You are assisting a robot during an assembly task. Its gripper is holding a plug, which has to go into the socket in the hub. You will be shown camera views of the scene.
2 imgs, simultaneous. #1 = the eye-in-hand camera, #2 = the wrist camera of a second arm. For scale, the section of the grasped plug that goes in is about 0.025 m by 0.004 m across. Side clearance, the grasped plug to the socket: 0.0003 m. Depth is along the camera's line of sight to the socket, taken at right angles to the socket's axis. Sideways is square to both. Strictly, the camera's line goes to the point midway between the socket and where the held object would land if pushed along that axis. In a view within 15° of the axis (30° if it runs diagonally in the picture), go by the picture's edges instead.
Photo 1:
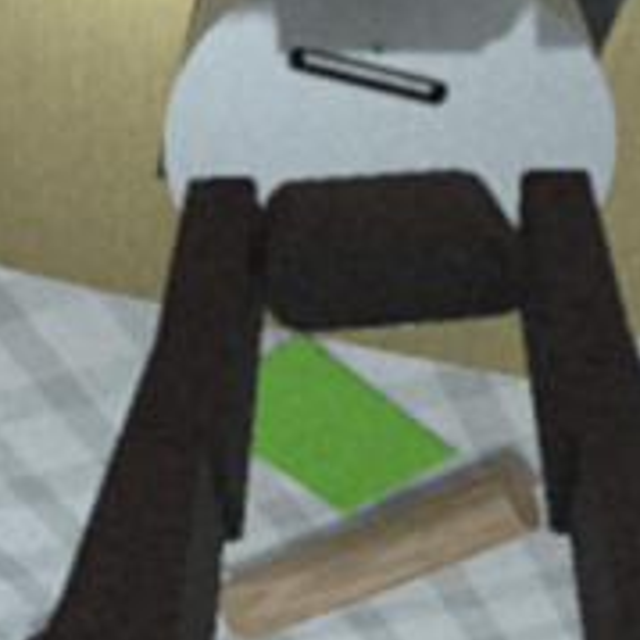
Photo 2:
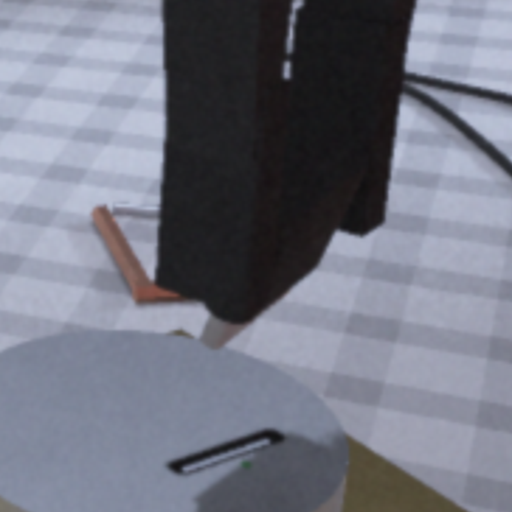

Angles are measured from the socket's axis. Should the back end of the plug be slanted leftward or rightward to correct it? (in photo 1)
It should be slanted leftward.
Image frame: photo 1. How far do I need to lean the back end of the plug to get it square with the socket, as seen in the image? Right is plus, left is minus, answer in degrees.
-5°
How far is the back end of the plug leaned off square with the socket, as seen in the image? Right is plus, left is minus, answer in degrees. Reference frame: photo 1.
5°
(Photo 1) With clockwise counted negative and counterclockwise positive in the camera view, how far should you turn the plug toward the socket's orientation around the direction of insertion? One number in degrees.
-18°
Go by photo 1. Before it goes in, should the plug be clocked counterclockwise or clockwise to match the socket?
clockwise
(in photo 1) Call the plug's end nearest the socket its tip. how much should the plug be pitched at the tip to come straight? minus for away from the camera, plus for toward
+19°
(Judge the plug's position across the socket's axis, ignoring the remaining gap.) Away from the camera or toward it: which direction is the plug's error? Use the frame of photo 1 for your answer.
Toward the camera.
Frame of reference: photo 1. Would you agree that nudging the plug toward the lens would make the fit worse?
Yes
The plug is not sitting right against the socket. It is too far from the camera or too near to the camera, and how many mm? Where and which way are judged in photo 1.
Too near to the camera, by 0.9 mm.
